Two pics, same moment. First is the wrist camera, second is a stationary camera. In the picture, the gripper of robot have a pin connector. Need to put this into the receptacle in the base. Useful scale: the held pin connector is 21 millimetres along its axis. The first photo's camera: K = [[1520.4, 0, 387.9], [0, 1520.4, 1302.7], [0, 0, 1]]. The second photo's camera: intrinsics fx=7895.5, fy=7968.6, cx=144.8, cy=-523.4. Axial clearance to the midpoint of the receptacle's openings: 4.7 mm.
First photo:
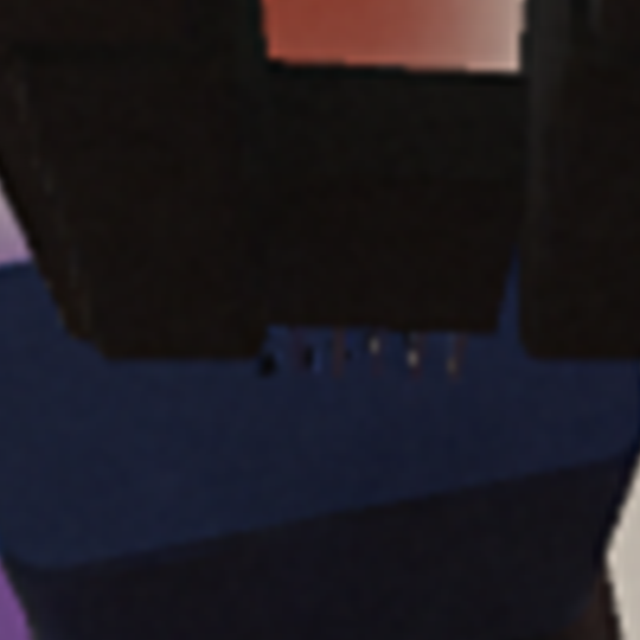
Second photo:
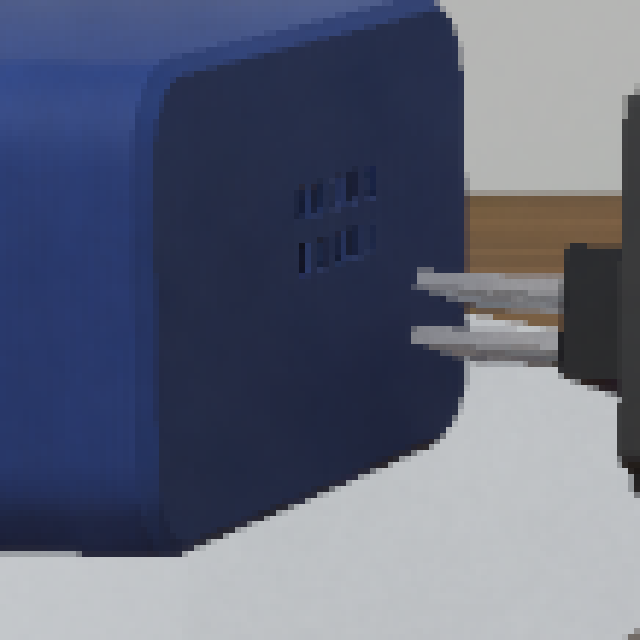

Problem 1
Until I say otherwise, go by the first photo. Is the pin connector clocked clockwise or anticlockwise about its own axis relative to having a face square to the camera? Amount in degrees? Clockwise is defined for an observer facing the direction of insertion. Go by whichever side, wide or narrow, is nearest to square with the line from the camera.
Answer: Anticlockwise, 6 deg

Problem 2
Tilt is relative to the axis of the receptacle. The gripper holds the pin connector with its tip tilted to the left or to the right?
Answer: The tip is tilted to the left.

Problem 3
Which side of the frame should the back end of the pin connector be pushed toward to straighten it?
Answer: Left

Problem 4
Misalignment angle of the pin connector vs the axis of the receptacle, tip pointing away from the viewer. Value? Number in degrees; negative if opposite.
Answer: 1

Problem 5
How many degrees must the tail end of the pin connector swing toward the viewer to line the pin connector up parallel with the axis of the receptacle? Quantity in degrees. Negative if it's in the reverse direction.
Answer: -1

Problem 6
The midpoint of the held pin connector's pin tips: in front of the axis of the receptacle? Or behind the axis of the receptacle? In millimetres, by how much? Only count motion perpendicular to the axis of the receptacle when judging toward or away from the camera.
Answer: In front, 4.1 mm

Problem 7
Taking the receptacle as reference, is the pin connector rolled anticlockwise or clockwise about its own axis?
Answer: Clockwise

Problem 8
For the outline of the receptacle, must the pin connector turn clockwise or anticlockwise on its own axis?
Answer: Anticlockwise
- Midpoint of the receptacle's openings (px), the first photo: x=337, y=331
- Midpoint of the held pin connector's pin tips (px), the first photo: x=376, y=353
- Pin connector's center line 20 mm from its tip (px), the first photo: x=398, y=129
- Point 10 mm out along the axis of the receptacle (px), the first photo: x=337, y=231
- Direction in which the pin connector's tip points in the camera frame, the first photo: [-0.07, -0.04, 1.00]
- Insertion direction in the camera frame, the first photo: [-0.03, -0.02, 1.00]
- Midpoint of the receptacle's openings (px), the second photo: x=337, y=220
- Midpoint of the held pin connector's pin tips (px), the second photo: x=445, y=317
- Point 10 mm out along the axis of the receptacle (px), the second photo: x=541, y=223
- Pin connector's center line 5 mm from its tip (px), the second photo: x=548, y=322
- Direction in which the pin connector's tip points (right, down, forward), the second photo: [-0.95, -0.01, 0.31]
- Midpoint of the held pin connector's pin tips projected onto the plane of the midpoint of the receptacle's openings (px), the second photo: x=350, y=315
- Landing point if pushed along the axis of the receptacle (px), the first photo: x=374, y=394

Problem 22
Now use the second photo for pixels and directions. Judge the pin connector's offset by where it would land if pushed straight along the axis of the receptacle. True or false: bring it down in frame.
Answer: False
